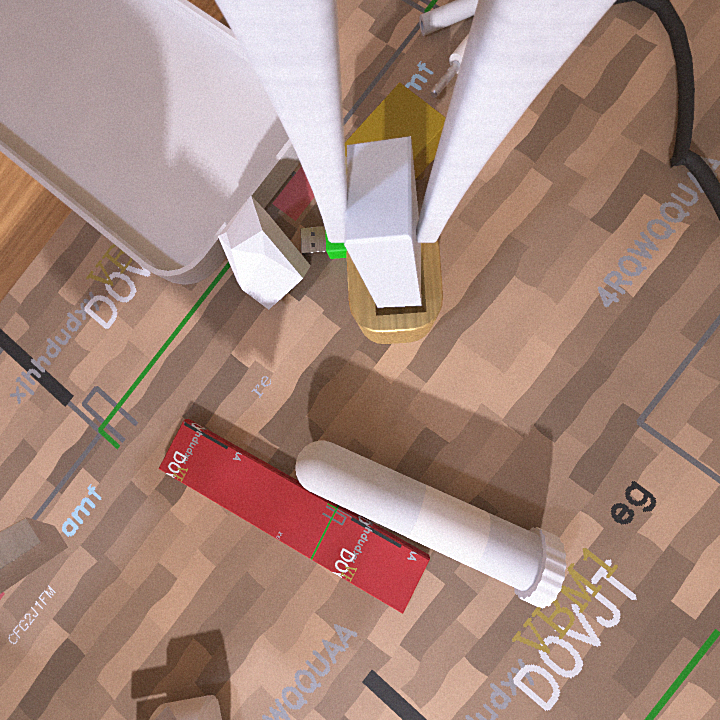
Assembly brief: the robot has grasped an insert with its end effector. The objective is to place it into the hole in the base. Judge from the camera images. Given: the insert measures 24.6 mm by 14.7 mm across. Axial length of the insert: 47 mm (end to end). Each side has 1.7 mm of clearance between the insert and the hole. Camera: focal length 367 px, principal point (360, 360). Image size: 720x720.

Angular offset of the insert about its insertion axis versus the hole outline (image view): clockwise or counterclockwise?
clockwise
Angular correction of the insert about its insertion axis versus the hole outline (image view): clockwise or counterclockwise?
counterclockwise
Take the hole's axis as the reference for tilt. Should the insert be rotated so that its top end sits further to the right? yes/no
yes
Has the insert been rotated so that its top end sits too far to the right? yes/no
no
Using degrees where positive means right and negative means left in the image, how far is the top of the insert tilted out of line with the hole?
-6°
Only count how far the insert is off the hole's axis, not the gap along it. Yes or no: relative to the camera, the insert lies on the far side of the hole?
No
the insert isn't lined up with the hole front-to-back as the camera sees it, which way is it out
forward, toward the camera
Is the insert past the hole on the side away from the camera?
No
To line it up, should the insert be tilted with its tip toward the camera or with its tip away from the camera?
Tilt it 5° with its tip away from the camera.
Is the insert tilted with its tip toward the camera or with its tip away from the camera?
It's tilted 5° with its tip toward the camera.
